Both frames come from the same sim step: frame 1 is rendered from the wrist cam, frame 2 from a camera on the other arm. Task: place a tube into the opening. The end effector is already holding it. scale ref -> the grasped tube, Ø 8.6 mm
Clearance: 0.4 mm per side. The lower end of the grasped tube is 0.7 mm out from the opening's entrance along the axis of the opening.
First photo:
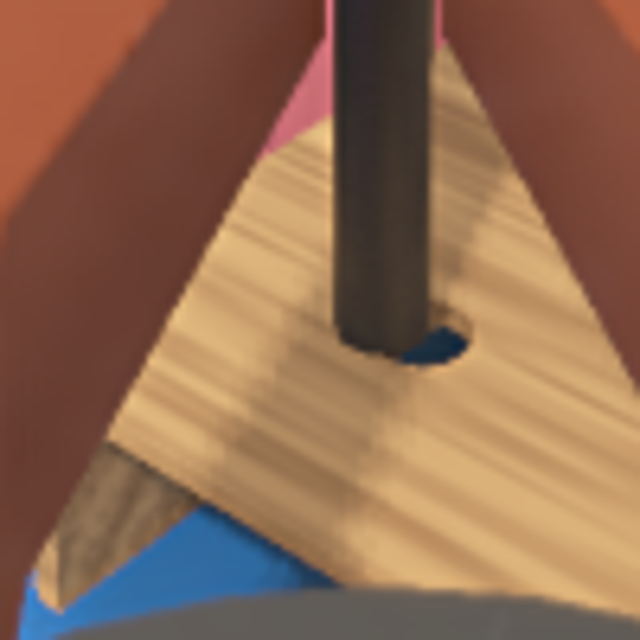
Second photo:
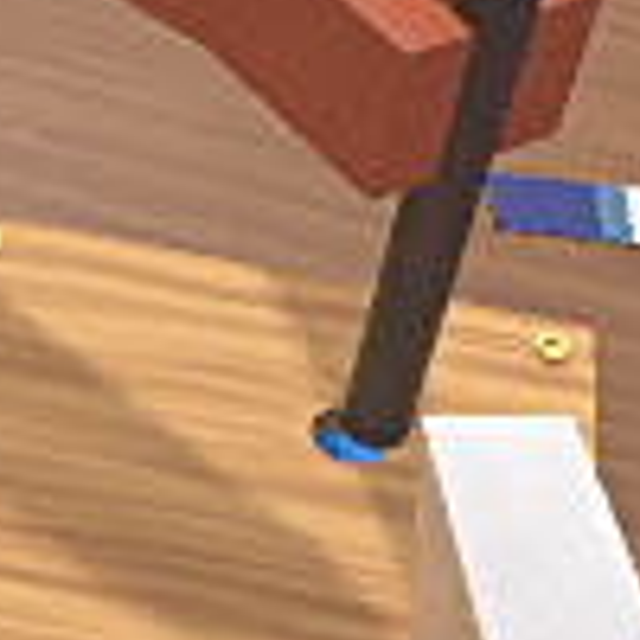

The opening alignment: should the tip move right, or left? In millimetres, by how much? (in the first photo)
4 mm right
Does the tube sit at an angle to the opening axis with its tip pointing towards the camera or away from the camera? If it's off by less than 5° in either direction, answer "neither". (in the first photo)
neither
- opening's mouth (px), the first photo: [422, 333]
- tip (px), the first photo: [382, 325]
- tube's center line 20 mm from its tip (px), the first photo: [383, 131]
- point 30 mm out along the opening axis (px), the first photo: [424, 37]
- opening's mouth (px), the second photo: [348, 435]
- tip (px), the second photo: [374, 423]
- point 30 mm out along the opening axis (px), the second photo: [399, 258]
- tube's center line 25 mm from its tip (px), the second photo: [416, 277]
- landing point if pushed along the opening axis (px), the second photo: [373, 427]
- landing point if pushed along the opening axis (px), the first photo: [382, 331]
